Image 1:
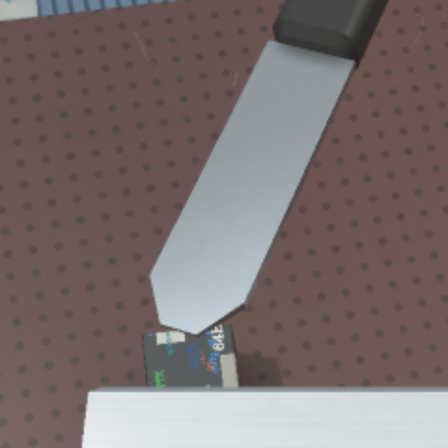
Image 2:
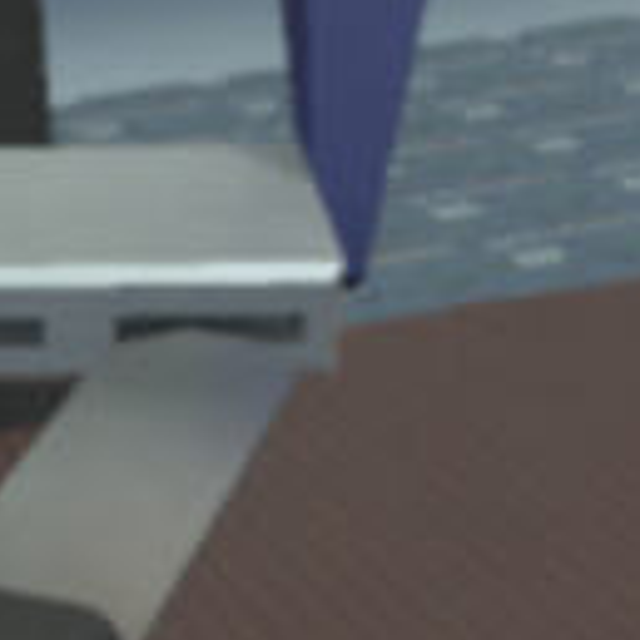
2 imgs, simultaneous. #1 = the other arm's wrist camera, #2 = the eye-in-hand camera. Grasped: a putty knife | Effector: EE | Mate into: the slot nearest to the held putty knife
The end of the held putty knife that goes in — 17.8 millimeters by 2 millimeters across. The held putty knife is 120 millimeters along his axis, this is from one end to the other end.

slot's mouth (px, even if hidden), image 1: [178, 400]
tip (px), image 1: [179, 330]
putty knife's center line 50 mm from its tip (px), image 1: [287, 106]
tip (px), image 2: [222, 339]
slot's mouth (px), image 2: [209, 330]
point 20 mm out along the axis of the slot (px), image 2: [228, 410]
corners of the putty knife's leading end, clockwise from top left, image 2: [188, 329], [257, 340], [256, 350], [187, 339]
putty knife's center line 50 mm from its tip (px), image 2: [69, 565]
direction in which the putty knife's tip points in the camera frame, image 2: [0.35, -0.49, 0.80]
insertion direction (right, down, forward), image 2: [0.03, -0.52, 0.86]
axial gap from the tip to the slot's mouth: 11.3 mm
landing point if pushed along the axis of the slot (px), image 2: [211, 296]
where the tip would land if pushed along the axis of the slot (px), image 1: [173, 391]

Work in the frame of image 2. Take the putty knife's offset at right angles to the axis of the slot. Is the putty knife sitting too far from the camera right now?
No

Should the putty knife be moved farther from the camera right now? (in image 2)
Yes

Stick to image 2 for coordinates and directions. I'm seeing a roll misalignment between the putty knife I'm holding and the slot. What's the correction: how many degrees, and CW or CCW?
3° CCW

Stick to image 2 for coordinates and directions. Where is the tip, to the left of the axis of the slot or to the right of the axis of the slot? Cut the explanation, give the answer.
right

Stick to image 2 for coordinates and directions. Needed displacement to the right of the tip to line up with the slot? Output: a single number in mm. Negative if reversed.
-1.0

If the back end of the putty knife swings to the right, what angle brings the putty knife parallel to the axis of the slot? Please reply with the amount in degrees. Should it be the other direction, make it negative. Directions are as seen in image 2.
19

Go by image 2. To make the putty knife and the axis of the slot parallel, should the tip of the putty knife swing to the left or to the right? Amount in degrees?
left, 19°
